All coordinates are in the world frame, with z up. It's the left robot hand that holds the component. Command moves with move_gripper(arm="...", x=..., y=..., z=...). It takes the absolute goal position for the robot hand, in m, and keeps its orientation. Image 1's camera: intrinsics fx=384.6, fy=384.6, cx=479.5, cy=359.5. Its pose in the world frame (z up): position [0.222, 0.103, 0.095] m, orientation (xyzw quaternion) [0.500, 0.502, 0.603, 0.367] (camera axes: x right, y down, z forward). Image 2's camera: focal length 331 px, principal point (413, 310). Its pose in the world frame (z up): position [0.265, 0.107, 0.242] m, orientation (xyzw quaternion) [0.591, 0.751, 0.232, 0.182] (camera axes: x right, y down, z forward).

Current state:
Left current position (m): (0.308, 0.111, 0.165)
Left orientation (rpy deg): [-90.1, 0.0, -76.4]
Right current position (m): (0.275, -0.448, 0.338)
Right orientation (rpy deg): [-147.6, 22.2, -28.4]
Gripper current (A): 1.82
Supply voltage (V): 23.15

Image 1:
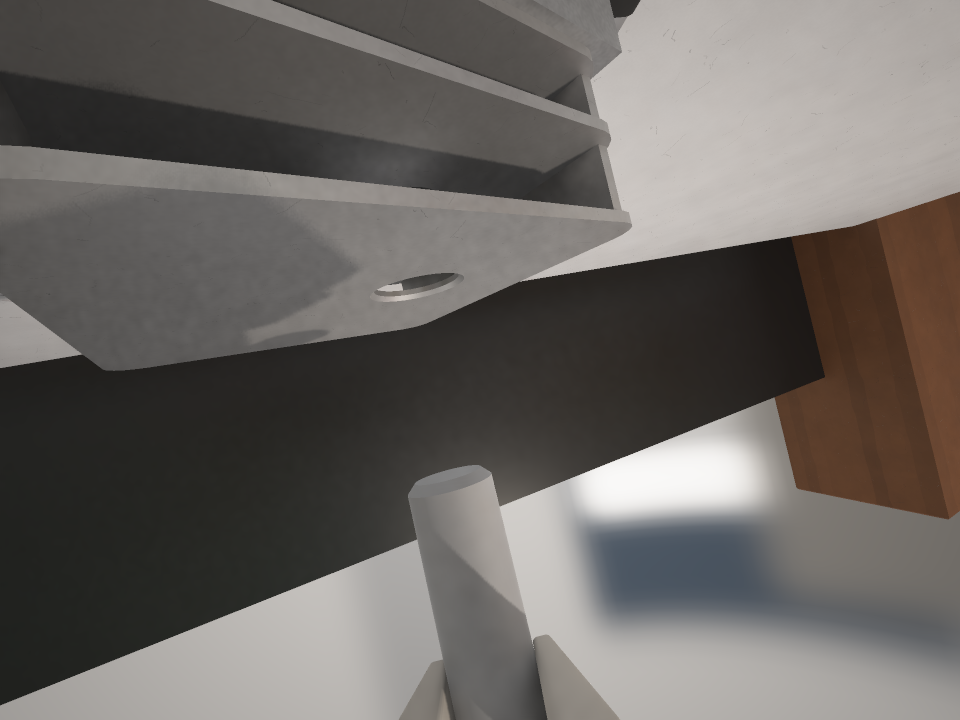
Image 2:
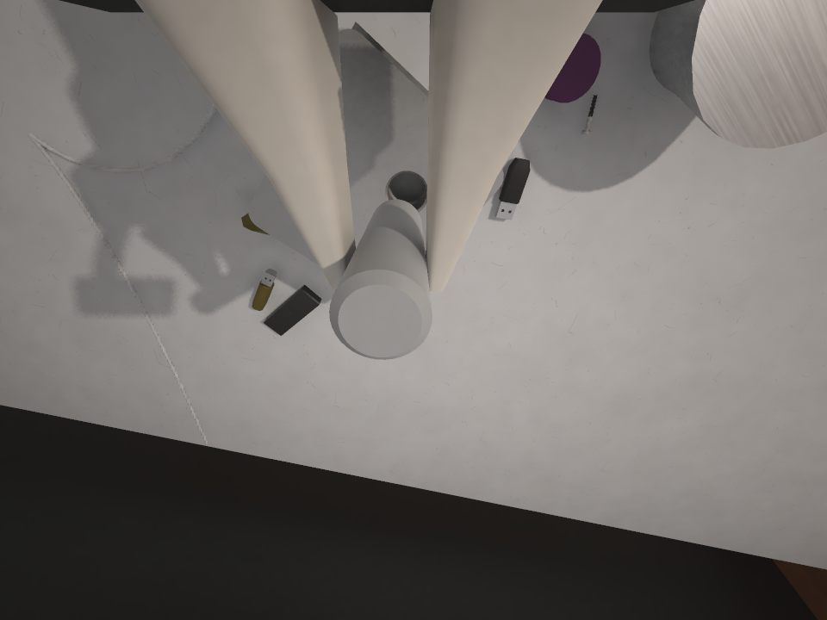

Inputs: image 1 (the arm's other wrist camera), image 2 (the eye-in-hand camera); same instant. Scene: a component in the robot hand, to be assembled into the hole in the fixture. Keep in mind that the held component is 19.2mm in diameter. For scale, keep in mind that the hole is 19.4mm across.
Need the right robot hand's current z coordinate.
0.338 m
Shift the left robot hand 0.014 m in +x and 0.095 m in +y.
move_gripper(arm="left", x=0.322, y=0.206, z=0.165)
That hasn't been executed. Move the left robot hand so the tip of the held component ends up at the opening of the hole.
move_gripper(arm="left", x=0.307, y=0.114, z=0.123)
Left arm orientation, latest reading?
[-90.1, 0.0, -76.4]
